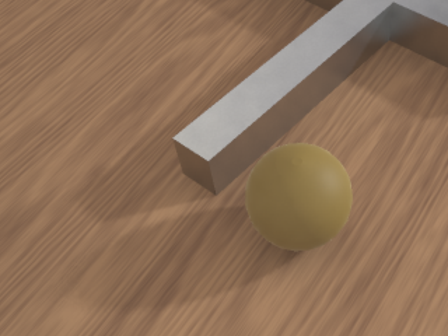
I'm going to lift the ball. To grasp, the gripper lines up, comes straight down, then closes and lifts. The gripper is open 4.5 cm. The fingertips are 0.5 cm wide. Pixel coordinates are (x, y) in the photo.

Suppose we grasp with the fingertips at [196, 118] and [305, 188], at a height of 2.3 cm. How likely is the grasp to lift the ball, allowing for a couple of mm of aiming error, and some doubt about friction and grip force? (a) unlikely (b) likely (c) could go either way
a
